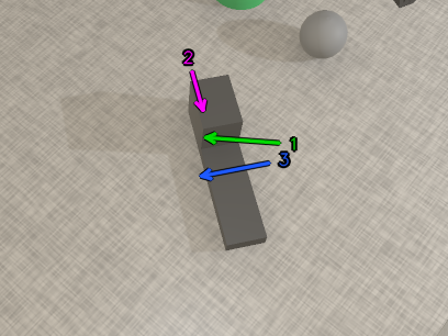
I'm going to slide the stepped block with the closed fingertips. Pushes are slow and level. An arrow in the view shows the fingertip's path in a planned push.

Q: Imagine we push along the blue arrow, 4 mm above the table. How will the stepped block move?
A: It slides, and turns clockwise by about 45° (seen from above).
